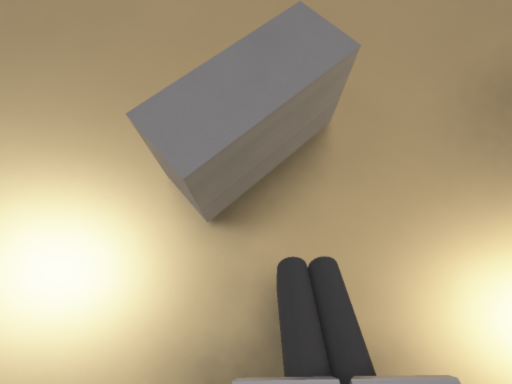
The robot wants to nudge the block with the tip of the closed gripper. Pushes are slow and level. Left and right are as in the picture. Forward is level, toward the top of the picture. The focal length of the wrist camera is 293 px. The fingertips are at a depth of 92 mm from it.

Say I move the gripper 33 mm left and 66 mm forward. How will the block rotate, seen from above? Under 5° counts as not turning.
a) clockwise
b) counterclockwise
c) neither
a

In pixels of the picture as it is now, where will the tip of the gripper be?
(212, 102)

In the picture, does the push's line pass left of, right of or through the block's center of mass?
Left of it

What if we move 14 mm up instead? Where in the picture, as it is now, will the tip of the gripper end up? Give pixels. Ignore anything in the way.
(313, 267)

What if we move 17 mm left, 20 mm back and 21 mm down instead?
(250, 337)
